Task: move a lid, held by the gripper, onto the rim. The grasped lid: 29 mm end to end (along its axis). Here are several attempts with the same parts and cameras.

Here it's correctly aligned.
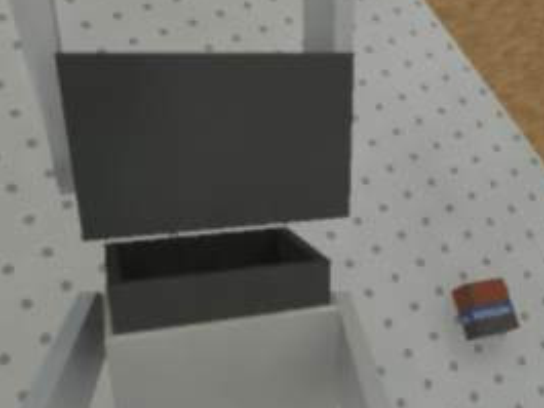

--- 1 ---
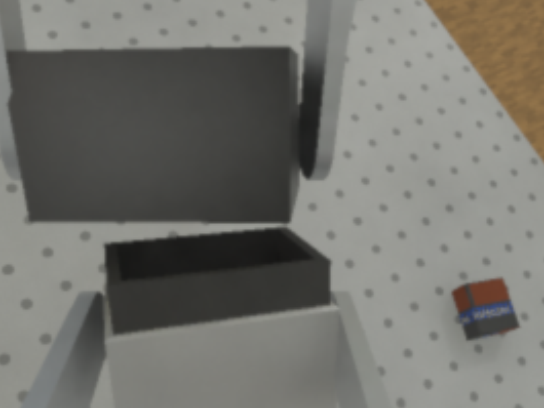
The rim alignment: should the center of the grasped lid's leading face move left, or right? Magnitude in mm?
Right, 5 mm

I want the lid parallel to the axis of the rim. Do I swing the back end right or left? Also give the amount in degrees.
0 deg

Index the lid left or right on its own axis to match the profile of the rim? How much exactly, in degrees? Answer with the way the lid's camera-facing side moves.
Right, 22 deg

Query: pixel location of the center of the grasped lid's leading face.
(181, 203)

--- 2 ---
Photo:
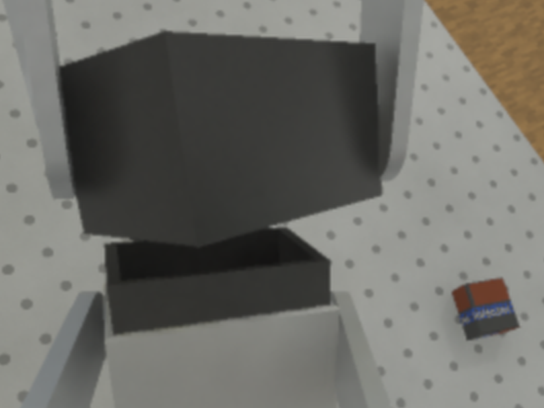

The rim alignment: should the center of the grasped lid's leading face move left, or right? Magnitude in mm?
Left, 6 mm

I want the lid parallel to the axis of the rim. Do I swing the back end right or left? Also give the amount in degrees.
Right, 4 deg

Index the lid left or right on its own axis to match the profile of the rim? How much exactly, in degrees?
Left, 29 deg

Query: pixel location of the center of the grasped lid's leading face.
(240, 214)

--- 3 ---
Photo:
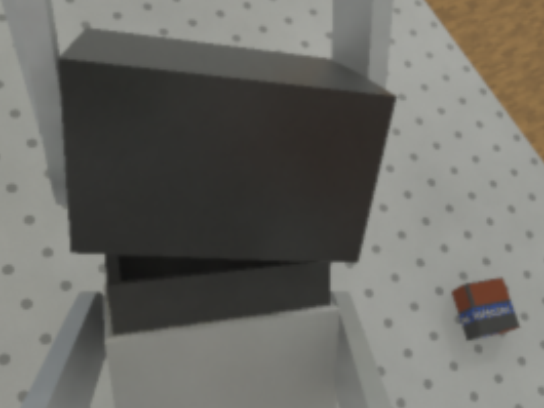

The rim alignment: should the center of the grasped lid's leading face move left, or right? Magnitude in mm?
Left, 1 mm

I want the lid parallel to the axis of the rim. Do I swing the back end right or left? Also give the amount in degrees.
Left, 7 deg

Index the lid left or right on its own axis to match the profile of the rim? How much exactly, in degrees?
Right, 6 deg

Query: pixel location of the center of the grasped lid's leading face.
(214, 218)

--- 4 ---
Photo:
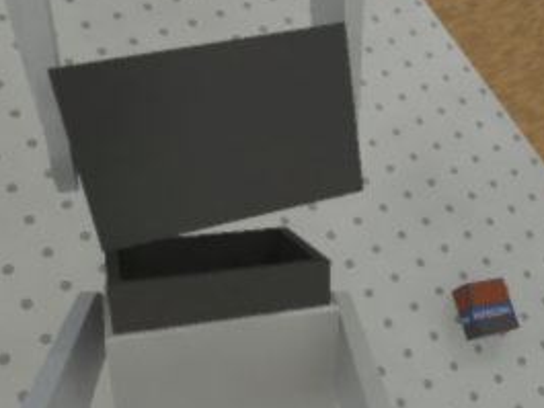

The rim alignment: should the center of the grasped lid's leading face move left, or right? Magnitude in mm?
Left, 3 mm

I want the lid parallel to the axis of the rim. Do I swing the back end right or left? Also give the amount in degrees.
Right, 9 deg

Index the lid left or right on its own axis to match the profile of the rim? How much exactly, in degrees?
0 deg

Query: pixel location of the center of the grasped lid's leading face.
(221, 204)

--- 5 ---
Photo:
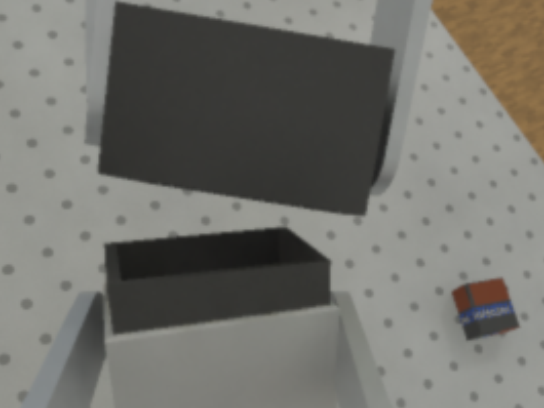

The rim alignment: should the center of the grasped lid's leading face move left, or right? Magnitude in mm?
Left, 7 mm

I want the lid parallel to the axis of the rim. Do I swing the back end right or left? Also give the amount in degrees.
Left, 11 deg

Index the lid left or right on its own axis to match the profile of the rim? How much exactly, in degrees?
Right, 18 deg

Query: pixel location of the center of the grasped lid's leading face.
(239, 197)

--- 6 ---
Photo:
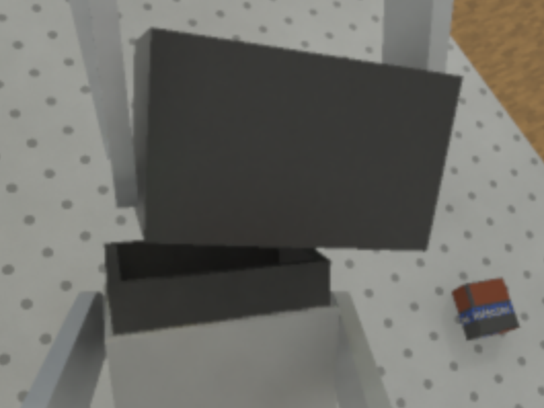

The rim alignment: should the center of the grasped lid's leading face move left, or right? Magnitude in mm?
Left, 12 mm

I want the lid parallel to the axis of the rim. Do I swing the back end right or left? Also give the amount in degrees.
Left, 8 deg

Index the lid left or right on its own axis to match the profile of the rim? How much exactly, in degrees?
0 deg

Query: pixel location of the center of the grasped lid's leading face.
(268, 223)

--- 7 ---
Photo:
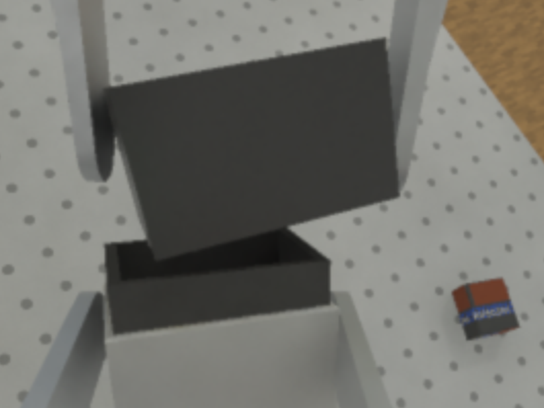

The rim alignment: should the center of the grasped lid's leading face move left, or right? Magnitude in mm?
Left, 11 mm

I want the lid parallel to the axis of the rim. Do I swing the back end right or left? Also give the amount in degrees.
Right, 9 deg

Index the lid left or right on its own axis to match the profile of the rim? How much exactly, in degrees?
Left, 1 deg

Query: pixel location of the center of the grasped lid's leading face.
(259, 210)
